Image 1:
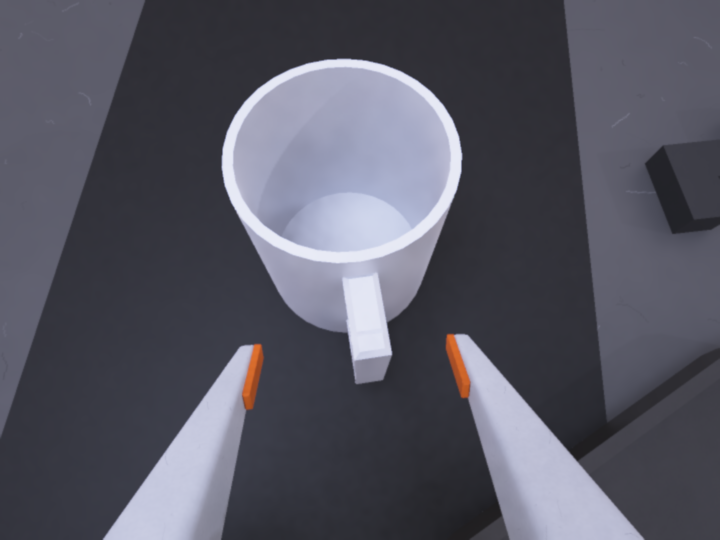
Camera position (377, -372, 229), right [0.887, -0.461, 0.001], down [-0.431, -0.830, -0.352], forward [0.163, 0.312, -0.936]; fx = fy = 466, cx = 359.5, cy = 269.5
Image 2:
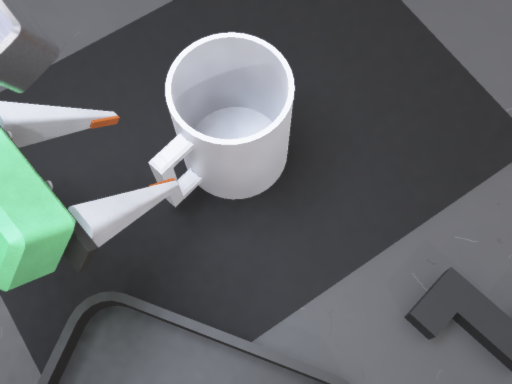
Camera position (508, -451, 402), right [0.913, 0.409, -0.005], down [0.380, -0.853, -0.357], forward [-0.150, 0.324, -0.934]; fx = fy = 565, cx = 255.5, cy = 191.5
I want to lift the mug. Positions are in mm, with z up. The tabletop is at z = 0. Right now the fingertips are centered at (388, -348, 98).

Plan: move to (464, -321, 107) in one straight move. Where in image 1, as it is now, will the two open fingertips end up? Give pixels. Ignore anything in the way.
(450, 155) and (617, 148)

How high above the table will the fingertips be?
107 mm

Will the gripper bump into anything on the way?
No
